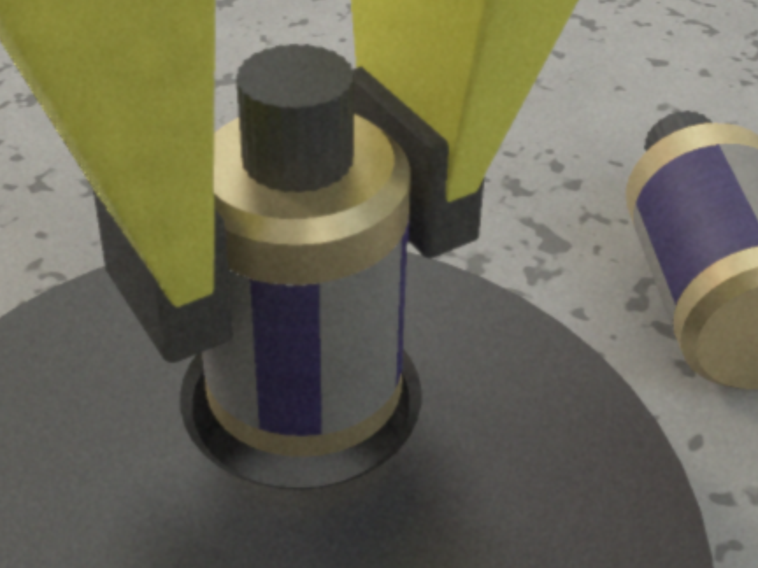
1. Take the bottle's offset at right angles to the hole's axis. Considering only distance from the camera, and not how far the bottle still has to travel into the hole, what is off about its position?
It is too close to the camera
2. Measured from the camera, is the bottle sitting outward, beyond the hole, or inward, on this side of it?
Inward
